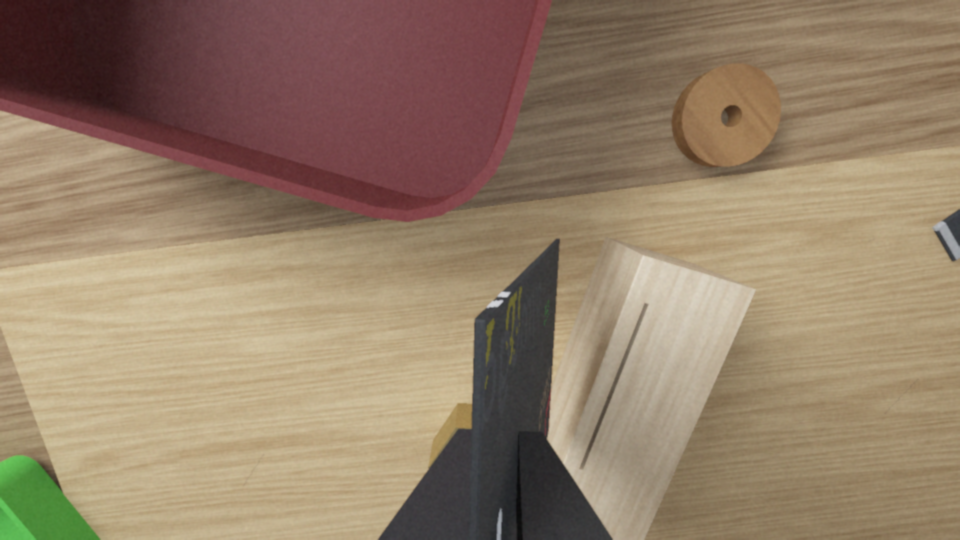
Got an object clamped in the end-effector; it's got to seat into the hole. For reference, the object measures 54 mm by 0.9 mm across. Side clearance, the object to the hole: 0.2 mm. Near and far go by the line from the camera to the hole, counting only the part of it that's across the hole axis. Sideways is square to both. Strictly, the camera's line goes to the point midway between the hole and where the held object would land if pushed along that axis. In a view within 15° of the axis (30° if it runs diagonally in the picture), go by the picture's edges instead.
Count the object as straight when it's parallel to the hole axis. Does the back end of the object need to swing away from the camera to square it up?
Yes
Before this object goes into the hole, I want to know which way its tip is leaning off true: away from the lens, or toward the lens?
Away from the lens
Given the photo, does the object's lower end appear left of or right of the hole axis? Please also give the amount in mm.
left, 8 mm
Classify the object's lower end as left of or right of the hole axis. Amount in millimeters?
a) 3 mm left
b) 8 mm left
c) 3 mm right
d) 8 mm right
b
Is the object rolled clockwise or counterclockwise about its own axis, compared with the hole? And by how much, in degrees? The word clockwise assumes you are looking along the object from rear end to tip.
counterclockwise, 15°
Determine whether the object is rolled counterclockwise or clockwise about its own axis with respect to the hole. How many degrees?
counterclockwise, 15°
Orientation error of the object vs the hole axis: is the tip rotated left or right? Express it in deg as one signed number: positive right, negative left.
+10
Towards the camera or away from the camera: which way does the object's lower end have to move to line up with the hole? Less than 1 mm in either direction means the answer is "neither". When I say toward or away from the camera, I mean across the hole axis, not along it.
away
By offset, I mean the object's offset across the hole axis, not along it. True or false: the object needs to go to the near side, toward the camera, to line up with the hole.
False
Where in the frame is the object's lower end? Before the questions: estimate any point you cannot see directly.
[552, 336]
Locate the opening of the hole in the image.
[612, 390]
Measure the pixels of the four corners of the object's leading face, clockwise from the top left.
[556, 243], [559, 243], [549, 424], [546, 424]
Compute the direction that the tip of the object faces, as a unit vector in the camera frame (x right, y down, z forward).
[0.24, -0.14, 0.96]
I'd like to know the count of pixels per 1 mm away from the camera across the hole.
3.2
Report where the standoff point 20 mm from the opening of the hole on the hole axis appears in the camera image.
[636, 429]
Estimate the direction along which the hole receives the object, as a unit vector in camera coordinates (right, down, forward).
[0.00, -0.21, 0.98]
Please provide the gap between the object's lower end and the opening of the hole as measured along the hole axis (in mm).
3 mm
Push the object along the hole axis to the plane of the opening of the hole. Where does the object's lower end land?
[551, 333]
